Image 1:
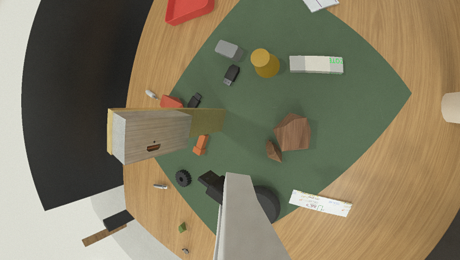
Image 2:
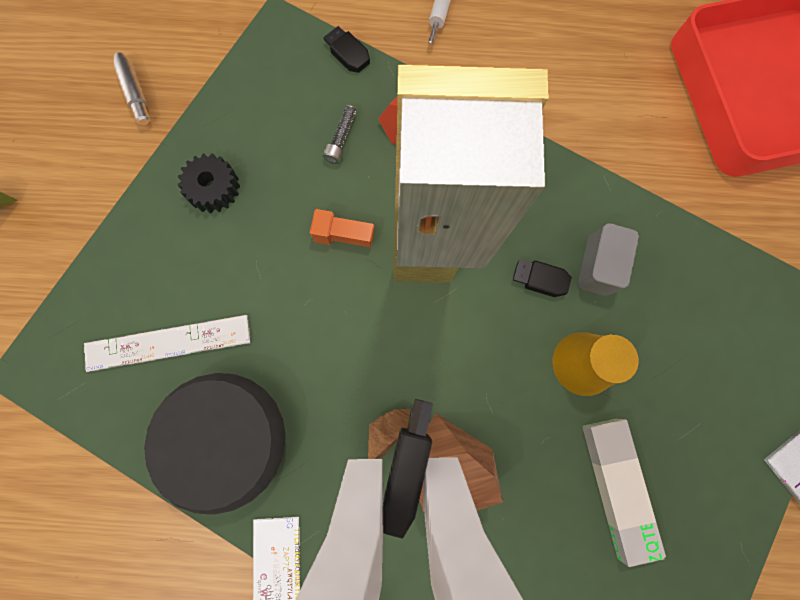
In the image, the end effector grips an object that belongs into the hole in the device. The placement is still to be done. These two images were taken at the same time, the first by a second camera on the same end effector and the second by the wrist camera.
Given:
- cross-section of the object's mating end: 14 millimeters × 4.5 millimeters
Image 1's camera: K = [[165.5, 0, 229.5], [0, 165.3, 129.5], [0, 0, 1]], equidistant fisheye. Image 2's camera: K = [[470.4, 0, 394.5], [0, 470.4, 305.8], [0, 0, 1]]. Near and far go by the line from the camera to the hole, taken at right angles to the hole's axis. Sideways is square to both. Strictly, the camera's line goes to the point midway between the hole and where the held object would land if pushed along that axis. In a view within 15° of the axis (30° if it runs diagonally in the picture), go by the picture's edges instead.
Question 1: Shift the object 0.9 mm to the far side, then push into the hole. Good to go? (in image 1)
Not yet. That move goes the wrong way. Tilt the object's rear end 10° toward the top of the picture and 8° to the near side, pivoting on its tip. Shift the object 0.9 mm to the near side. Then slide it straight in.
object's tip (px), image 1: (203, 175)
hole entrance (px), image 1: (153, 147)
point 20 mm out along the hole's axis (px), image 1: (170, 157)
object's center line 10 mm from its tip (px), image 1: (215, 184)
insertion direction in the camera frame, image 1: [-0.87, -0.29, 0.39]
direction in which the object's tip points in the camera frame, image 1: [-0.81, -0.49, 0.33]
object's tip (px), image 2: (423, 400)
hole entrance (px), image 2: (428, 225)
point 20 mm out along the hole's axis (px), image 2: (427, 291)
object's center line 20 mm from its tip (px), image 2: (406, 473)
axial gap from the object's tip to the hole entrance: 51.1 mm
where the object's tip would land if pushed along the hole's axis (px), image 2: (426, 226)
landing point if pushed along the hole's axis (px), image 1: (154, 148)
